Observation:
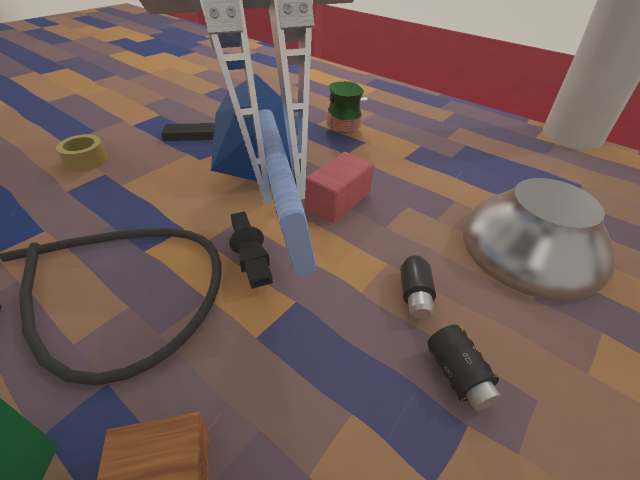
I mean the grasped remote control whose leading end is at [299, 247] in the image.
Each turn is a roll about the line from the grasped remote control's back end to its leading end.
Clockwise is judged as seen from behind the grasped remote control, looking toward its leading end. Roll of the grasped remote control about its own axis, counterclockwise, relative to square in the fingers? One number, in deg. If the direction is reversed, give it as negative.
-8.0

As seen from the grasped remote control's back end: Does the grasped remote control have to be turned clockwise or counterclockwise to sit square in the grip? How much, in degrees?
counterclockwise, 8.0°

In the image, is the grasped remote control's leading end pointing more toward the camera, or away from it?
toward

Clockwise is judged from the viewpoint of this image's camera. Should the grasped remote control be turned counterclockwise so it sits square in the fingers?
no
